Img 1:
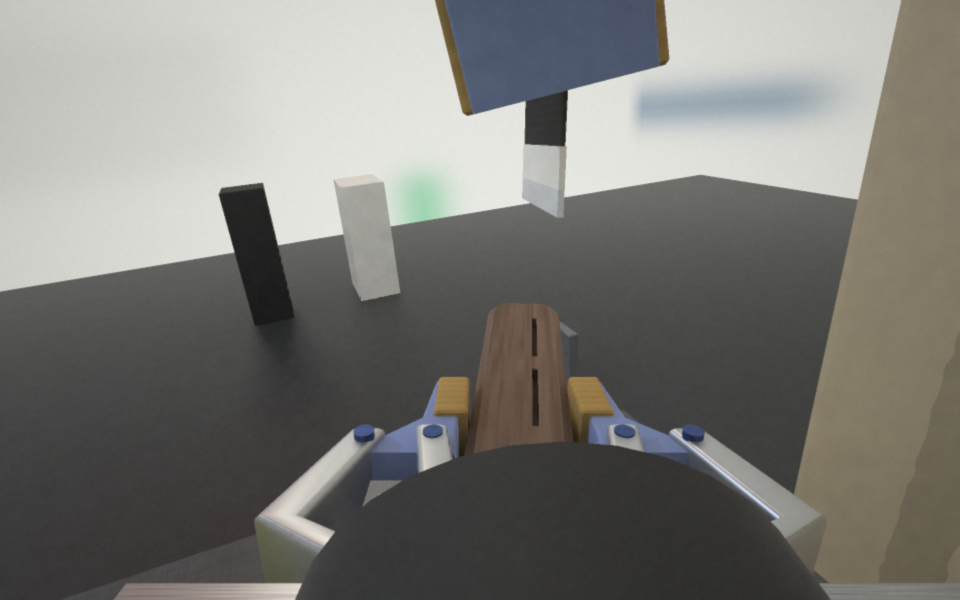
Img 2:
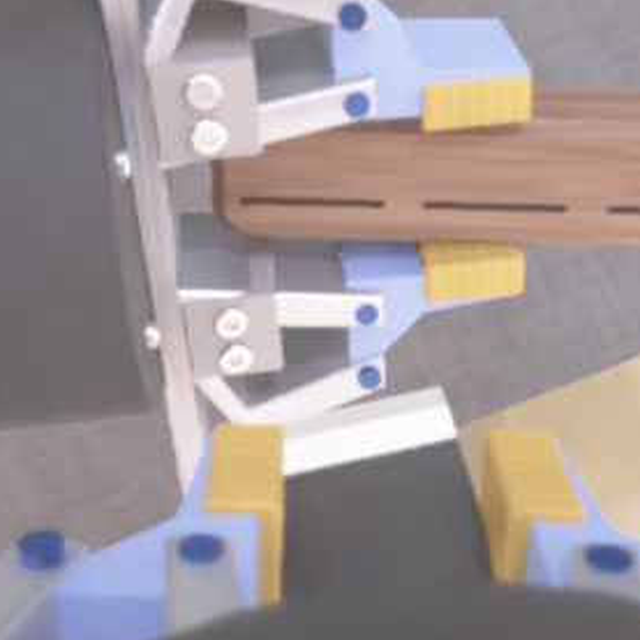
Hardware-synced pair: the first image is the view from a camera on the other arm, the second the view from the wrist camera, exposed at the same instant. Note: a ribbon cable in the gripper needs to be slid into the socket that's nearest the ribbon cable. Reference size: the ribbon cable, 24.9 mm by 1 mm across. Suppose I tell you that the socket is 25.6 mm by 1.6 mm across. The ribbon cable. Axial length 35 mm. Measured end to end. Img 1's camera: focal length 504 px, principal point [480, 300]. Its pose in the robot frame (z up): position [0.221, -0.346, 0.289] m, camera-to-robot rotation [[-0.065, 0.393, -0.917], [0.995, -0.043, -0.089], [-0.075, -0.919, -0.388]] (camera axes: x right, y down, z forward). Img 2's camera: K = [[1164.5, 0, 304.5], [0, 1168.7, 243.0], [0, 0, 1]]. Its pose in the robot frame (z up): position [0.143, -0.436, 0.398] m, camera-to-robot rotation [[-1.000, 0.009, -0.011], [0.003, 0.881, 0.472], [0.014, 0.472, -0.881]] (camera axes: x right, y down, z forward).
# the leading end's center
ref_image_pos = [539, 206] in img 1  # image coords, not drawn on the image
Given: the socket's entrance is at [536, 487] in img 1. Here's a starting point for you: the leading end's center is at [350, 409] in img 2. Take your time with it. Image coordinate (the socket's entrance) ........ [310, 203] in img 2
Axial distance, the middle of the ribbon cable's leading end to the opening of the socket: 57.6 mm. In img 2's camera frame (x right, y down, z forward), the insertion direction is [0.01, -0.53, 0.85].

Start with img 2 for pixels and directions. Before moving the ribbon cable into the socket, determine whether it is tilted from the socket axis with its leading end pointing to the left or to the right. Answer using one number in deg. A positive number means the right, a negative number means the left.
-7
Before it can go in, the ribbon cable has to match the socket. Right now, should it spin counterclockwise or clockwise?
clockwise
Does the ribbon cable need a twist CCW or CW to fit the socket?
It needs a 13° twist CW.
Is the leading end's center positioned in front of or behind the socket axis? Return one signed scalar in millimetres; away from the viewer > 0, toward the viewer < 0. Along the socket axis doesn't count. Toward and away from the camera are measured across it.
-1
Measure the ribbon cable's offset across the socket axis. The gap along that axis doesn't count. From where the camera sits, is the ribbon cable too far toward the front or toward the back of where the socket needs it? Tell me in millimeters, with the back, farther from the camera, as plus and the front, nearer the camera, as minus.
-1 mm
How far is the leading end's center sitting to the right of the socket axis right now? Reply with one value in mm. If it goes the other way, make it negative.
6
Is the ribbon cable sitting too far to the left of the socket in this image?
No
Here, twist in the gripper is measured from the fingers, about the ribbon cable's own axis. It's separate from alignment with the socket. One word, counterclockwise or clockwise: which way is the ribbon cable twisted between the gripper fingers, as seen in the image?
counterclockwise
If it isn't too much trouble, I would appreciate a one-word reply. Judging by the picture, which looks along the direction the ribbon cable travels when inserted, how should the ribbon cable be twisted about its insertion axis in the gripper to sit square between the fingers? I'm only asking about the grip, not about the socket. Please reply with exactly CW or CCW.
CW
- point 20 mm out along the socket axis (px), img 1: [540, 408]
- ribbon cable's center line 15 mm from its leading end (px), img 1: [543, 112]
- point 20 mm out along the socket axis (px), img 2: [310, 265]
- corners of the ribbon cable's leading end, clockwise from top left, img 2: [260, 426], [439, 386], [440, 391], [262, 431]
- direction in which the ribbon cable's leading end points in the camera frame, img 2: [-0.11, -0.53, 0.84]
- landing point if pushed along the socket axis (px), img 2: [343, 196]
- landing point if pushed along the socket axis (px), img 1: [529, 467]
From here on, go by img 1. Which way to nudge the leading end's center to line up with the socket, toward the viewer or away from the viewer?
toward
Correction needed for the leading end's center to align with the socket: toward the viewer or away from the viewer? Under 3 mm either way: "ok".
toward
